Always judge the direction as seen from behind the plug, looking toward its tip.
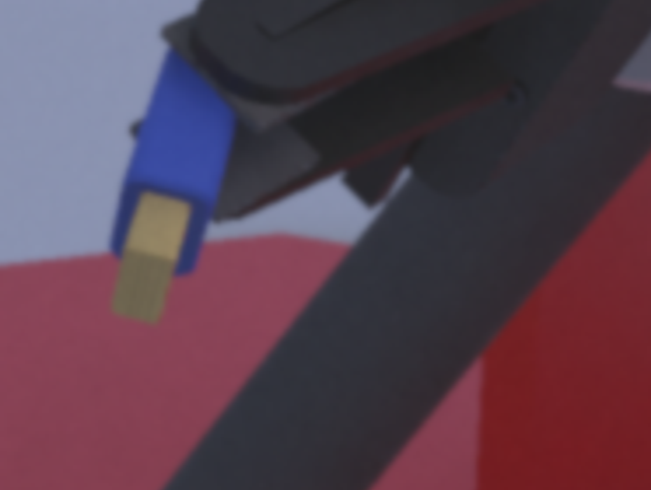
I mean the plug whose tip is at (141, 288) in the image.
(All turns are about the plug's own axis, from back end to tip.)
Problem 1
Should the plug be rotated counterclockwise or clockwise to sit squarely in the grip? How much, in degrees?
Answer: 4.3 degrees counterclockwise
